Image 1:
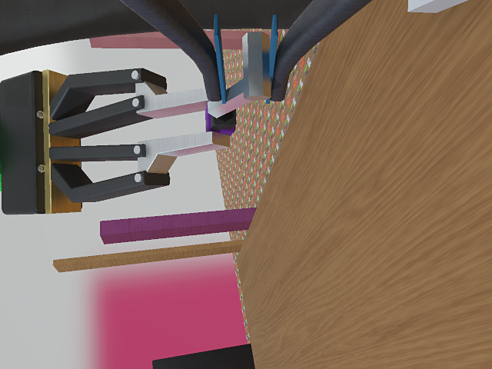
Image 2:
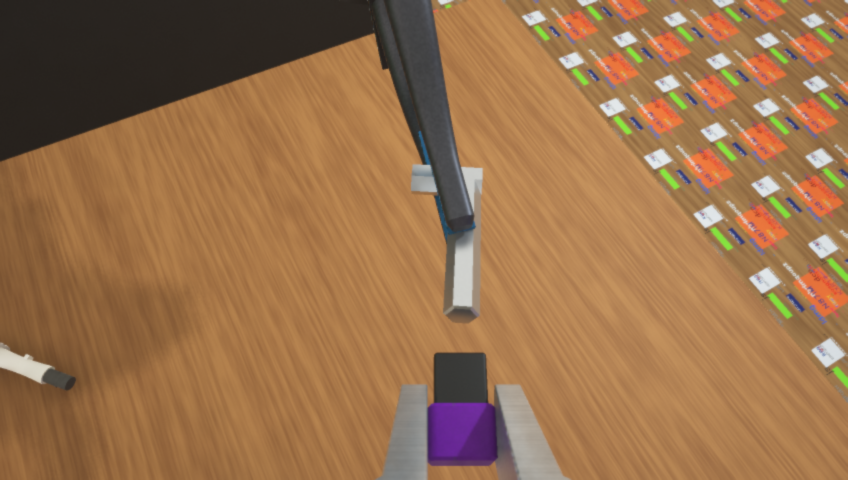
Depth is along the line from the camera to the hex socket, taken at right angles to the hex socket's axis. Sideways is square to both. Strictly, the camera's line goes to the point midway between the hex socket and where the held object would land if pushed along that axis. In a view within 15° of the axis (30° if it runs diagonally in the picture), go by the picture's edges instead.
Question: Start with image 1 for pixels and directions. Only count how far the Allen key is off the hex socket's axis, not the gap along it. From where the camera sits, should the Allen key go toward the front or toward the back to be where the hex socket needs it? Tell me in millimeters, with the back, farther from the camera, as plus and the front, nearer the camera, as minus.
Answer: +2.9 mm
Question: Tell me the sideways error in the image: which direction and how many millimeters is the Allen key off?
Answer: Left, 4.2 mm
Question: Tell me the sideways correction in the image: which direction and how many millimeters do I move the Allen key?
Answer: Right, 4.2 mm
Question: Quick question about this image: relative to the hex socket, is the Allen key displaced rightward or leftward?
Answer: It's displaced leftward.
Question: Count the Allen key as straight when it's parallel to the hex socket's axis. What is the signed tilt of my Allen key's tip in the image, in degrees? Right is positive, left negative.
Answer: -12°
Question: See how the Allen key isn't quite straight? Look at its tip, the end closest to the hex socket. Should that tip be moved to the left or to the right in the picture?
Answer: Right
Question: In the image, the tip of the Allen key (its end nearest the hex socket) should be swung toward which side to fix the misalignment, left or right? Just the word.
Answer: right
